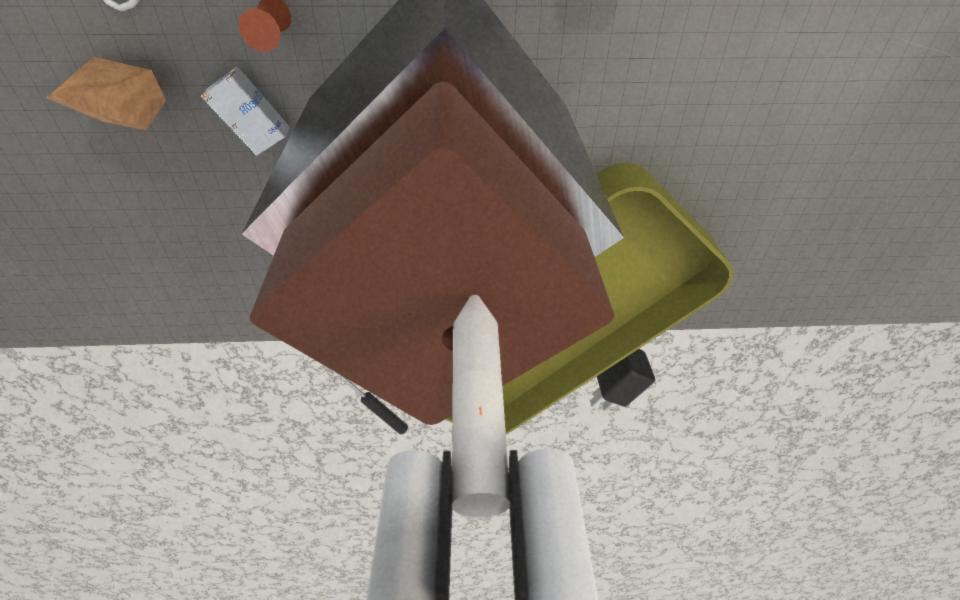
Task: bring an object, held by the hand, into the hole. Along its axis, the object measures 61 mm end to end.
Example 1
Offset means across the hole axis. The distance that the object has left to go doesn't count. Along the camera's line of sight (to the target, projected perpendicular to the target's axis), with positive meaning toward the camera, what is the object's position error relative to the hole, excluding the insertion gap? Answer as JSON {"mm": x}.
{"mm": 16.7}

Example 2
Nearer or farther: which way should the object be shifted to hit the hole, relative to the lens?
Farther

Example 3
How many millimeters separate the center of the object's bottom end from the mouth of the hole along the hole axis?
0.2 mm

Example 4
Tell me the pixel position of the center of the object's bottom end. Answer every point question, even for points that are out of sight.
(474, 298)

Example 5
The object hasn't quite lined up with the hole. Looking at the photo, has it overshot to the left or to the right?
It has overshot to the right.

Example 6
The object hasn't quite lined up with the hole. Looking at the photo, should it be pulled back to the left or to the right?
It should be pulled back to the left.

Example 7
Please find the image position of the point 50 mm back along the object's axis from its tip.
(479, 456)

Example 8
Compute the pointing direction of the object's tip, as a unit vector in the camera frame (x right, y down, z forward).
[-0.03, -0.72, 0.70]

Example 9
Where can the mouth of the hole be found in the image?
(462, 338)

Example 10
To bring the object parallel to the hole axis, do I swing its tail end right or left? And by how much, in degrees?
right, 1°

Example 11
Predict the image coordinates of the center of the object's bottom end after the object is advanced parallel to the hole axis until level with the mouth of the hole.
(474, 298)

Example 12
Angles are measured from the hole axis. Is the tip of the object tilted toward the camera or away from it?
toward

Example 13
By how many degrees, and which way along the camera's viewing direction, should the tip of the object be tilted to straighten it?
3° away from the camera

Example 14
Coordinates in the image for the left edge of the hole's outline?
(441, 339)

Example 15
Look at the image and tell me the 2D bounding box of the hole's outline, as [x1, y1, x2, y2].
[441, 323, 483, 352]

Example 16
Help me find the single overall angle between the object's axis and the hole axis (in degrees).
4°
